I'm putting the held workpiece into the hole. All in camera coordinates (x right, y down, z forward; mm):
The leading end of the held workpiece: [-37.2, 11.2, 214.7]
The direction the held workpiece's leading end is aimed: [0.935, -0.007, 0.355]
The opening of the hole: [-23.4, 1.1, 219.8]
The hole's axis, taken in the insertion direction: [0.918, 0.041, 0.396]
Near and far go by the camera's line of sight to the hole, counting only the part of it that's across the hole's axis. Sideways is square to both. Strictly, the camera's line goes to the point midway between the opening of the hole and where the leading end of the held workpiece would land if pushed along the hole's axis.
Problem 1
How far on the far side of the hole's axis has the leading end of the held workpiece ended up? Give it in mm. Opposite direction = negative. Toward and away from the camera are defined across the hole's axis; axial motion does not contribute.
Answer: 0.9

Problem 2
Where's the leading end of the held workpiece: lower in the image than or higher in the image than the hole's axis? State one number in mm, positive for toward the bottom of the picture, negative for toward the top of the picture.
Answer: 10.6

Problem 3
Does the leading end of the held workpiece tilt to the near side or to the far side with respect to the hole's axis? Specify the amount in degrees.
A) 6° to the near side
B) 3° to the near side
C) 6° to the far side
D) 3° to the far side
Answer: B

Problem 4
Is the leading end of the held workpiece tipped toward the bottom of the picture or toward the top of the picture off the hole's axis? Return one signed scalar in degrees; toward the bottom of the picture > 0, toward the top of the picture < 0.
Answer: -3
